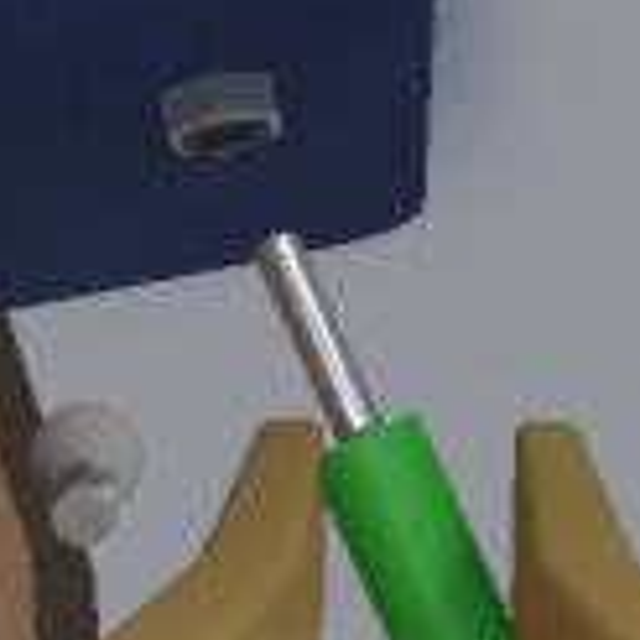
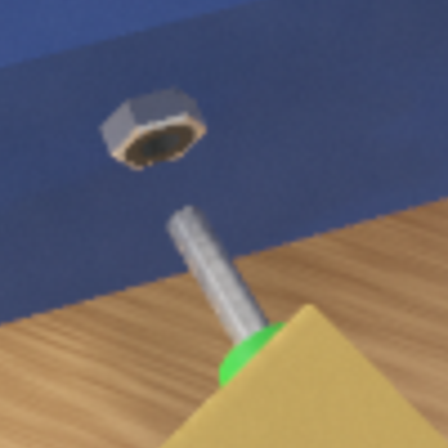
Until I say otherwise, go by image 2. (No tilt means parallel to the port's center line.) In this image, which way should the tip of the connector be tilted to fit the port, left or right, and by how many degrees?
Right, 8 degrees

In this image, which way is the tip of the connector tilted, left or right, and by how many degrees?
Left, 8 degrees

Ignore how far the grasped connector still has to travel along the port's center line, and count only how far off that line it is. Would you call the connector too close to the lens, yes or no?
Yes

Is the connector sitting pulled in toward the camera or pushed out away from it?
Pulled in toward the camera, 2.3 mm.

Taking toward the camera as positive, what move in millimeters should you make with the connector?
-2.3 mm

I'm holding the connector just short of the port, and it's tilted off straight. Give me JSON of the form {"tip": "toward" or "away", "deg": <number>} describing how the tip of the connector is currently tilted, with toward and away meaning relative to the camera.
{"tip": "away", "deg": 12}

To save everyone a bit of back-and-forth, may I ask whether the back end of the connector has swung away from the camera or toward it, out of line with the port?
Toward

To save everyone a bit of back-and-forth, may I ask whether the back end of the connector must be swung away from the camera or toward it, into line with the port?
Away
